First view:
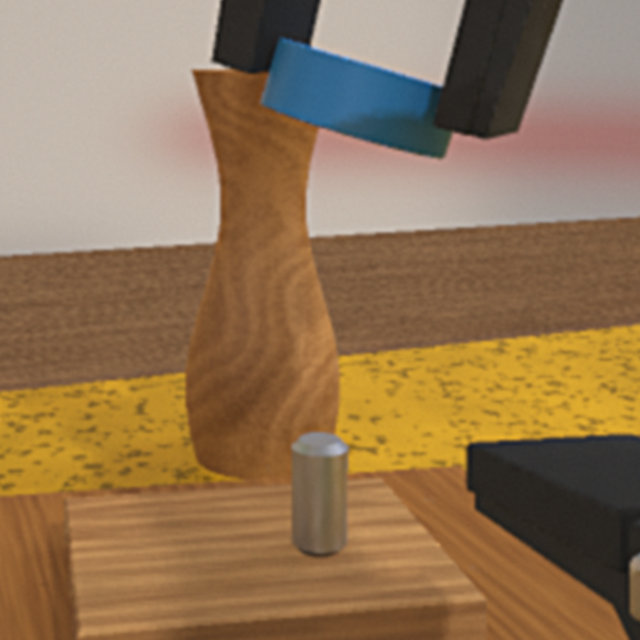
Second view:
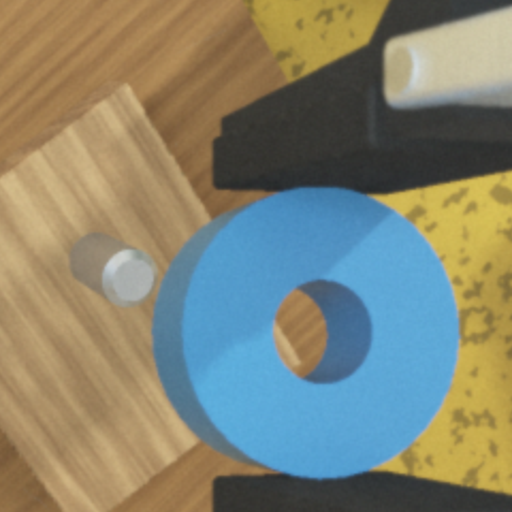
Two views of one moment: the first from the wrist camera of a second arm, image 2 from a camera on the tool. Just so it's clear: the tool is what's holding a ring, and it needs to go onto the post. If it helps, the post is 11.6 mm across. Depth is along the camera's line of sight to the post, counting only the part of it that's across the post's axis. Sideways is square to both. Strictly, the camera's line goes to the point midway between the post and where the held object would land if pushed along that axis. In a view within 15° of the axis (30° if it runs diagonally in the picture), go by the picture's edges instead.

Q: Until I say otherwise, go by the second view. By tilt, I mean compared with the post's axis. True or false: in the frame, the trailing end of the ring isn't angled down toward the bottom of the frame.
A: True
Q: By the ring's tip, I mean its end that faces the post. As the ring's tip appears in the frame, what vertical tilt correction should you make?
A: Tip tilted up
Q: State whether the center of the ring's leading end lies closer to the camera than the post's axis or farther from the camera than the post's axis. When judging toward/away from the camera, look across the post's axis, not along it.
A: closer
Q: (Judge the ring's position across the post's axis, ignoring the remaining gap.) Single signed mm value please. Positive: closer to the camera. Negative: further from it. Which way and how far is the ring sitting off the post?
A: 4.7
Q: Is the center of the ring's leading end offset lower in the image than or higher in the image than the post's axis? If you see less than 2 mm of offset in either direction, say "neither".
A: higher
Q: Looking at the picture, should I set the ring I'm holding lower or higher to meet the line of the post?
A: lower
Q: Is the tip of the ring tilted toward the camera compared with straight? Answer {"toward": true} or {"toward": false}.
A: {"toward": false}
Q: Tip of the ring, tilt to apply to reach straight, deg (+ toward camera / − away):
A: 12°
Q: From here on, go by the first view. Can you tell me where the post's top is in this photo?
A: [319, 439]
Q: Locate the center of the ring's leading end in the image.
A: [352, 130]
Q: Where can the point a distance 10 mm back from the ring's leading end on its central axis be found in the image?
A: [367, 81]
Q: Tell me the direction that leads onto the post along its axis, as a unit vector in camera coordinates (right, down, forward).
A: [0.00, 0.99, 0.12]
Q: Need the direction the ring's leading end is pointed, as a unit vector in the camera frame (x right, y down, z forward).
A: [-0.28, 0.95, 0.16]
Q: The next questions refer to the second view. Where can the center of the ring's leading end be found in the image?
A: [281, 334]
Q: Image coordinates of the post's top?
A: [133, 280]
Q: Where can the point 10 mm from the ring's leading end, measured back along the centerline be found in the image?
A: [311, 332]
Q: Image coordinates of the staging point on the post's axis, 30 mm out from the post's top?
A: [197, 315]
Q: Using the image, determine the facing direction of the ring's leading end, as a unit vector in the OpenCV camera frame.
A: [-0.14, 0.03, 0.99]
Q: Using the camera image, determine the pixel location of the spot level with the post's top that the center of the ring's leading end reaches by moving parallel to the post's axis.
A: [121, 254]
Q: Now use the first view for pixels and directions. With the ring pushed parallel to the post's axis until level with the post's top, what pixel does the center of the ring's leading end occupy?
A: [347, 438]
